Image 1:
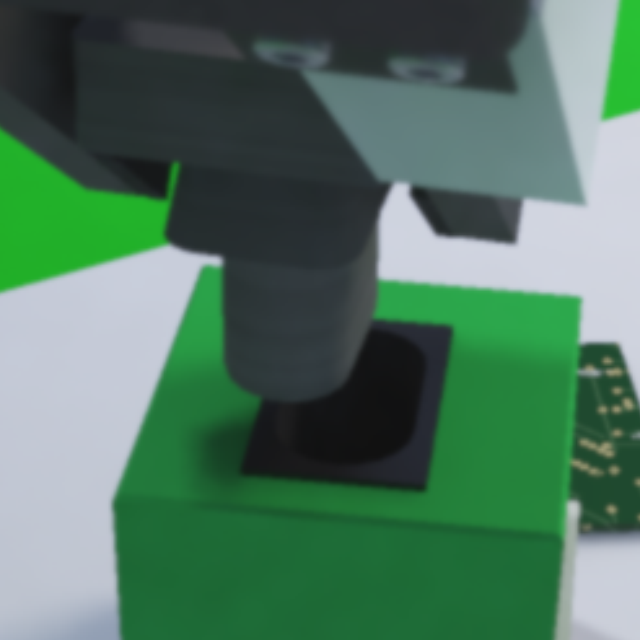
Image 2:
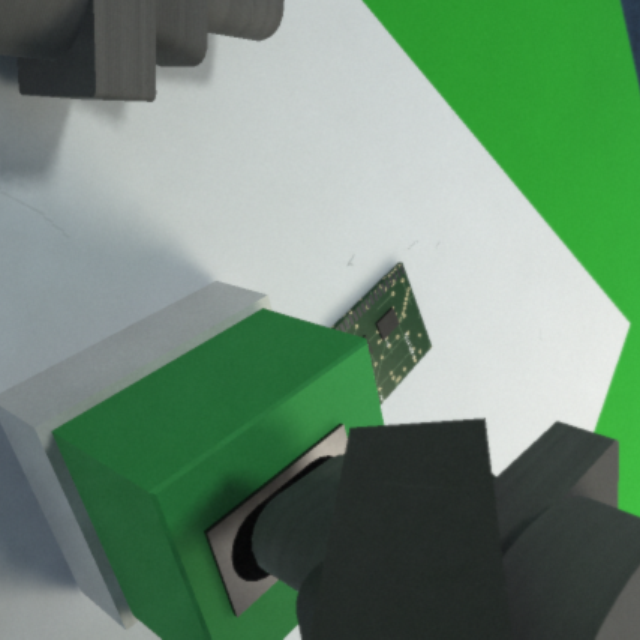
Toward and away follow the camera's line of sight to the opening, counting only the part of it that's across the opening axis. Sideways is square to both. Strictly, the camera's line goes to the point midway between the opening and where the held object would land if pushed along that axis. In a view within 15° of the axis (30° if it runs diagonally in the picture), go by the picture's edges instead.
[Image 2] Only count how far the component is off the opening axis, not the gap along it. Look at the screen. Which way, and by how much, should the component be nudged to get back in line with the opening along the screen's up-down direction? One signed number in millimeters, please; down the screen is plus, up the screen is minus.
+2.7 mm

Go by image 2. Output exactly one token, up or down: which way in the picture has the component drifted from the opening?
up

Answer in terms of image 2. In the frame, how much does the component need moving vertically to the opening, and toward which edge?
2.7 mm, toward the bottom edge

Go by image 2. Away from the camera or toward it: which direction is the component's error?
Toward the camera.

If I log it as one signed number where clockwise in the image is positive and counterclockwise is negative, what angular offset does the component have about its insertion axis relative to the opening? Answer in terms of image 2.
5.5°

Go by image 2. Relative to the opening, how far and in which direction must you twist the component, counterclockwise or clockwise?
Twist it 5.5° counterclockwise.
